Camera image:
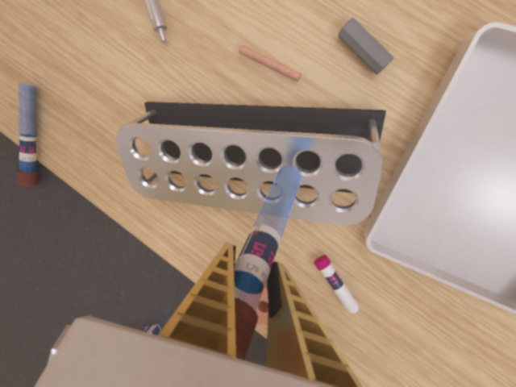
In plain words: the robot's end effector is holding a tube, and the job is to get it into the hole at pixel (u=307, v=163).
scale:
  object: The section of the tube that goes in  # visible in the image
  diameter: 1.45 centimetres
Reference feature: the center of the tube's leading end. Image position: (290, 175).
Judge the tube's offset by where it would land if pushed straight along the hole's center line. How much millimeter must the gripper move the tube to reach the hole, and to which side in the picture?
7.5 mm to the right
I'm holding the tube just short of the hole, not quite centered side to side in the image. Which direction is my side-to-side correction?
Rightward.
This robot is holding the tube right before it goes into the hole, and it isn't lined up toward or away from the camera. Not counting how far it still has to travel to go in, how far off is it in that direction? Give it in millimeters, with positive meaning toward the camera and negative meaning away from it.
-5.0 mm
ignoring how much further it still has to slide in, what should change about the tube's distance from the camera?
make it closer
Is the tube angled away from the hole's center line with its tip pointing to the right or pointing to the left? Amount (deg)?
Right, 2°
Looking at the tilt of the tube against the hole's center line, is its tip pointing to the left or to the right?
Right
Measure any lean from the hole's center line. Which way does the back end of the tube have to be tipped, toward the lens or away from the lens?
Toward the lens
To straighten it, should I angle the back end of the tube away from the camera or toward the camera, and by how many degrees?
Toward the camera, 6 degrees
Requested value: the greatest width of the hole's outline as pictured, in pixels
26 px
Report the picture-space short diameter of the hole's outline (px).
23 px
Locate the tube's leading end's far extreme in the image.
(288, 183)
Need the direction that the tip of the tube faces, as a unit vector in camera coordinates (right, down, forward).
[0.32, -0.60, 0.73]
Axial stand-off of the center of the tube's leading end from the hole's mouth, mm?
11.3 mm
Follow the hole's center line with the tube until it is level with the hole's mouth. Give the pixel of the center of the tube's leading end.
(293, 166)
